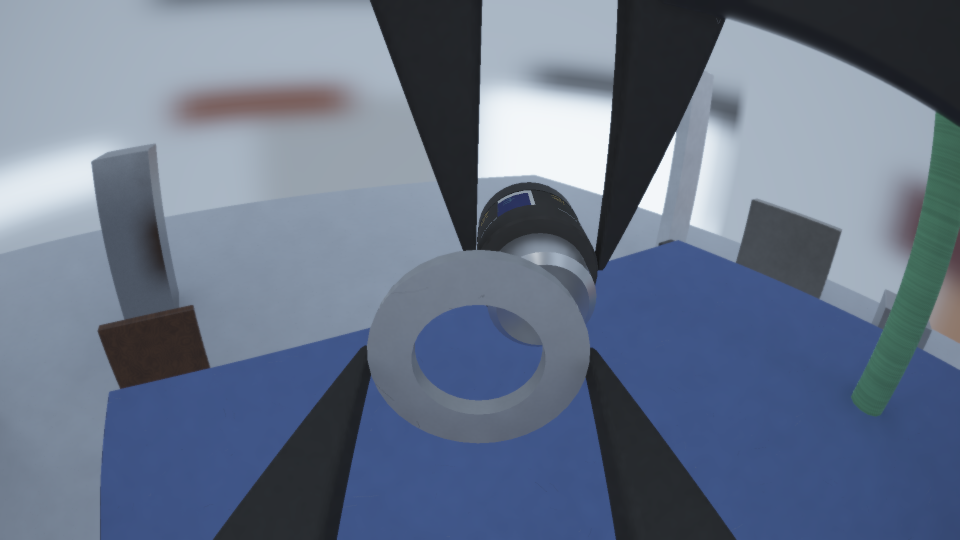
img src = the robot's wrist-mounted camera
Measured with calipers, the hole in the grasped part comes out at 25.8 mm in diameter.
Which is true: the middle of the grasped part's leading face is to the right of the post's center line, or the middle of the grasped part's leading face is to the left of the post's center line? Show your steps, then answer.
Leading end at [478, 351], post at [543, 307]
Gap along the axis ≈ 10.0 mm
Pushed straight on, it lands at [480, 323]
Its miss has a component of 64.3 px to the left
Scale that way ≈ 4.59 px/mm
Offset = 64.3 / 4.59 = 14.0 mm
Answer: left
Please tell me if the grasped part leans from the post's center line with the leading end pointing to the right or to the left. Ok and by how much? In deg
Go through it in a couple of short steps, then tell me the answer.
Leading end at [478, 351]
10 mm back along its center line: [478, 381]
If it were straight, that would be at [476, 384]
The difference has a component of 1.9 px to the right
At about 5.52 px/mm, that's 1.9 / 5.52 = 0.3 mm
Its tail end leans asin(0.3 / 10) = 2° that way, so its leading end points to the left
Answer: 2° left
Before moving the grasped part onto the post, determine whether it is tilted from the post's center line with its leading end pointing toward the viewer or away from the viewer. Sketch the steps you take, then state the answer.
Leading end at [478, 351]
10 mm back along its center line: [478, 381]
If it were straight, that would be at [476, 384]
The difference has a component of 2.9 px toward the viewer
At about 4.1 px/mm, that's 2.9 / 4.1 = 0.7 mm
Its tail end leans asin(0.7 / 10) = 4° that way, so its leading end points away from the viewer
Answer: away
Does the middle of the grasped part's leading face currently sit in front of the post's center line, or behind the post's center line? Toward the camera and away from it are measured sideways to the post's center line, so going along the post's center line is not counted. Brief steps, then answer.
Leading end at [478, 351], post at [543, 307]
Gap along the axis ≈ 10.0 mm
Pushed straight on, it lands at [480, 323]
Its miss has a component of 12.3 px away from the viewer
Scale that way ≈ 3.85 px/mm
Offset = 12.3 / 3.85 = 3.2 mm
Answer: behind
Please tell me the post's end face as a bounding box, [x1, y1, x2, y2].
[496, 265, 589, 344]
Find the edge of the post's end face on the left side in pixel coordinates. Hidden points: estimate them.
[496, 310]
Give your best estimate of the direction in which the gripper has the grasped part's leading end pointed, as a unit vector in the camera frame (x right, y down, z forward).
[0.01, -0.37, 0.93]
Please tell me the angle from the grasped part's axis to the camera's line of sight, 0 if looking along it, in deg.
33
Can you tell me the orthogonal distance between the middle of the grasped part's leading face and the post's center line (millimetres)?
14.4
